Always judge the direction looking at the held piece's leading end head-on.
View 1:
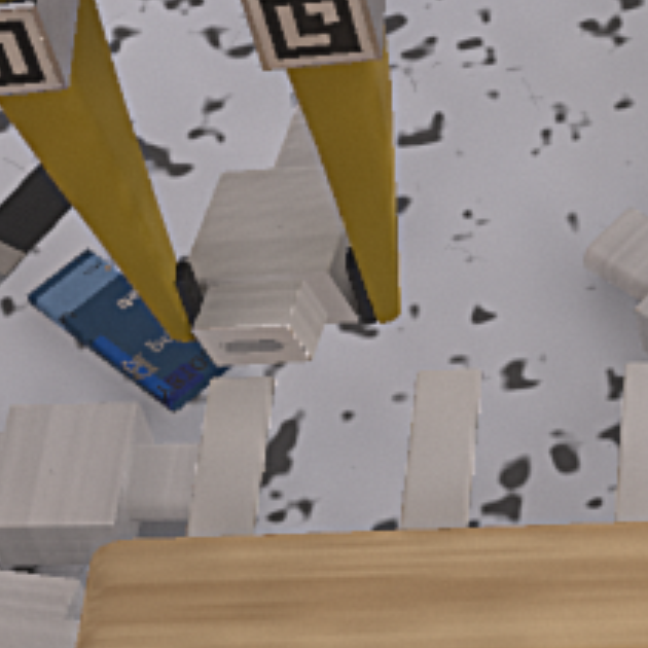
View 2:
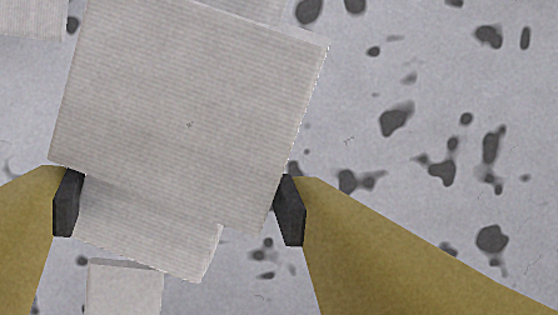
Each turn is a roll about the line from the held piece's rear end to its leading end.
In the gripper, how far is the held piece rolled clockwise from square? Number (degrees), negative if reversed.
-13
